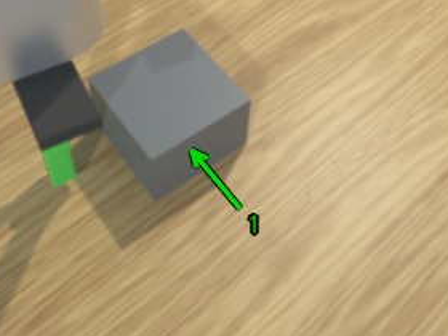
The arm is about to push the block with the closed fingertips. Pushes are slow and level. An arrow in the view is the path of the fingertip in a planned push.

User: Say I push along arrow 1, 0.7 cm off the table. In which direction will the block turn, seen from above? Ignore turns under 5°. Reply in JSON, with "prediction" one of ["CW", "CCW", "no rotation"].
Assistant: {"prediction": "no rotation"}
